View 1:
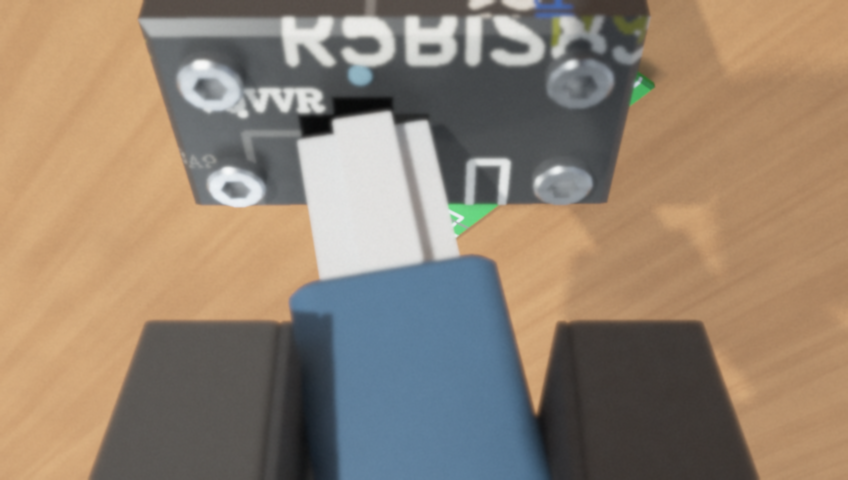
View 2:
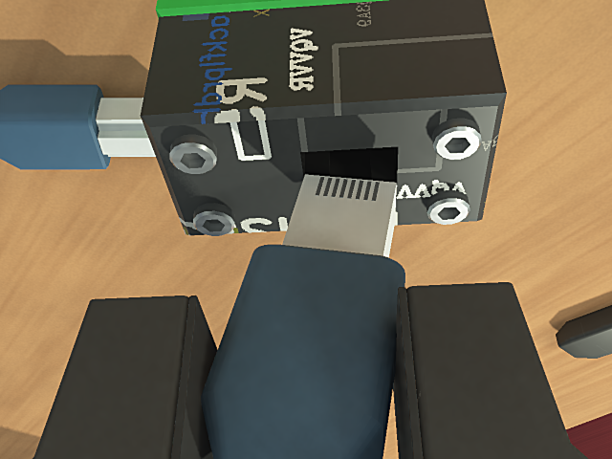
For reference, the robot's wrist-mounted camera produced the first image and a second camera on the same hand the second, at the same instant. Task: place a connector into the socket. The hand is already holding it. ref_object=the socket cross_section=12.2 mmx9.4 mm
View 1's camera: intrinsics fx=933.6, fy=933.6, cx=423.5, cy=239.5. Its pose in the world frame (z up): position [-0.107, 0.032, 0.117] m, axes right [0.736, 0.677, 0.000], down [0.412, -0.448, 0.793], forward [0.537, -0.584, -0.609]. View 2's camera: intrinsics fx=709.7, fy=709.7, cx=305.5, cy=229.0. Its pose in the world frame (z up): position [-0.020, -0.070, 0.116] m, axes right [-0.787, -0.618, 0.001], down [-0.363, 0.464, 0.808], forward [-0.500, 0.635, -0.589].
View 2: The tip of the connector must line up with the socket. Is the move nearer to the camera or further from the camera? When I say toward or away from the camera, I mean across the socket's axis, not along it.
nearer

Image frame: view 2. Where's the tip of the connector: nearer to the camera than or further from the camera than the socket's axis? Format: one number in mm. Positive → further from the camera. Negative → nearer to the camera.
+2

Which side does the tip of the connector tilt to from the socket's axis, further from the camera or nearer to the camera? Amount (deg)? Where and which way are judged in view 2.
further, 10 degrees

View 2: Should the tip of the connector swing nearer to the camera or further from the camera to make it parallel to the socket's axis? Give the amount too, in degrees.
nearer, 10 degrees

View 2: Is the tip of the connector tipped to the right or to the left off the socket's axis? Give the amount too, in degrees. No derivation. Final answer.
right, 11 degrees

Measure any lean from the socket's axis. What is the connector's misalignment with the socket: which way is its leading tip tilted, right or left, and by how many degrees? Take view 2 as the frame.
Right, 11 degrees

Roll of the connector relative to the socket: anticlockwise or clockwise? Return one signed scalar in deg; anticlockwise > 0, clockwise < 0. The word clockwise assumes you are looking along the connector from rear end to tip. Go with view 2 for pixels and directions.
0
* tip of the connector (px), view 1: [363, 149]
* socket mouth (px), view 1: [365, 140]
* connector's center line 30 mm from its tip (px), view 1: [428, 469]
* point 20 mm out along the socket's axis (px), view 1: [356, 317]
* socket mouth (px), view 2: [349, 168]
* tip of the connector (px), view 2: [351, 196]
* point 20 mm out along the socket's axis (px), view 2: [356, 303]
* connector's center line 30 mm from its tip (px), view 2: [301, 395]
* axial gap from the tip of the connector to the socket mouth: 3 mm
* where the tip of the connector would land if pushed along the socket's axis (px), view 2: [350, 178]
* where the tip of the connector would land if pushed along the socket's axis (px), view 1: [365, 125]

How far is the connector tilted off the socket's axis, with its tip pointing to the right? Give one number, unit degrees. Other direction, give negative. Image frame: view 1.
-12

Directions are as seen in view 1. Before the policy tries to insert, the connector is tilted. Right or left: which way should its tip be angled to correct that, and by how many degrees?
Right, 12 degrees

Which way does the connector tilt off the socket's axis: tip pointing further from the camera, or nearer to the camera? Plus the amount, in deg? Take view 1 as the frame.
nearer, 9 degrees

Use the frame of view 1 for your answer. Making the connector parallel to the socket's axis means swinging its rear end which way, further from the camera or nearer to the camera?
nearer
